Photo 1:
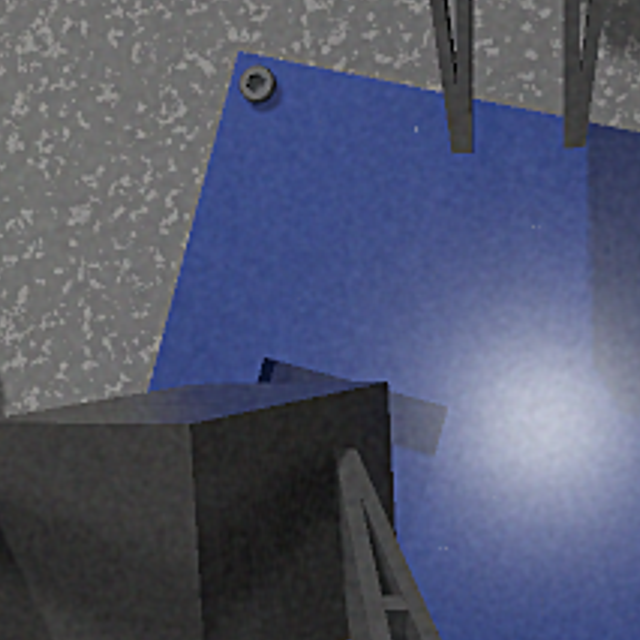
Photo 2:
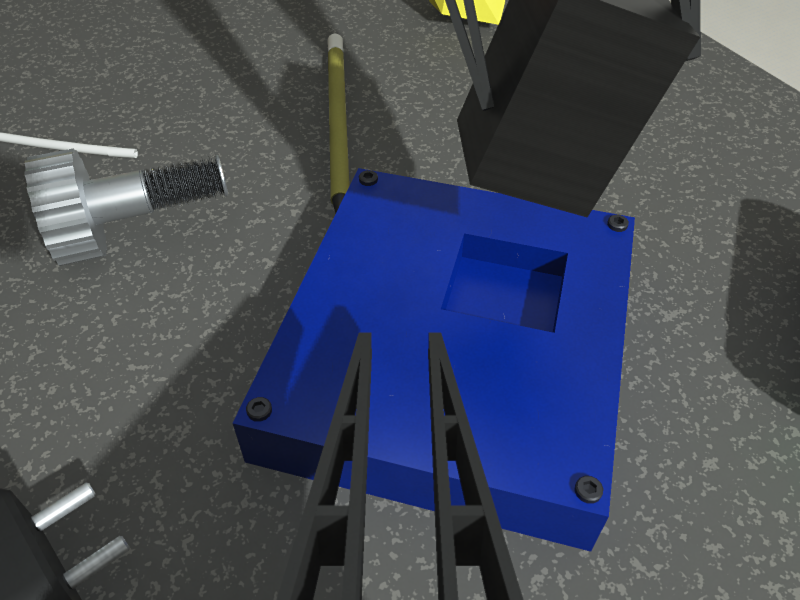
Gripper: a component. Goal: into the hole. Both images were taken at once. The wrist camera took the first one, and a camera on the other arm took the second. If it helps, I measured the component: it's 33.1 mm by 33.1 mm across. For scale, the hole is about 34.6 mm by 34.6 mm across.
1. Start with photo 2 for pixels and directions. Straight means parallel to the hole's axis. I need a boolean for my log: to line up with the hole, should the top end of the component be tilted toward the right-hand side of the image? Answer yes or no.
no
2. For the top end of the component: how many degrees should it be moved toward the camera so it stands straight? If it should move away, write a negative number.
+11°
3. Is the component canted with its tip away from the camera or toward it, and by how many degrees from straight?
Tip toward the camera, 11°
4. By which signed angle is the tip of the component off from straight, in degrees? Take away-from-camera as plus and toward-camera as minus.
-11°
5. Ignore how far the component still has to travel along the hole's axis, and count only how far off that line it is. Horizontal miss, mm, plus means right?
-1.7 mm
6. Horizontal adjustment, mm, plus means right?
1.7 mm
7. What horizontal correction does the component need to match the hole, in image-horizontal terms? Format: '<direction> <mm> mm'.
right 1.7 mm
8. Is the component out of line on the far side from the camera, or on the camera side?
On the far side from the camera, 0.9 mm.
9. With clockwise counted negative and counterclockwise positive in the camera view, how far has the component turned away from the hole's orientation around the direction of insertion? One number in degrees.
+16°
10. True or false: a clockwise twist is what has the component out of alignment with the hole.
False
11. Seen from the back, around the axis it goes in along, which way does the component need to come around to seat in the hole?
Clockwise
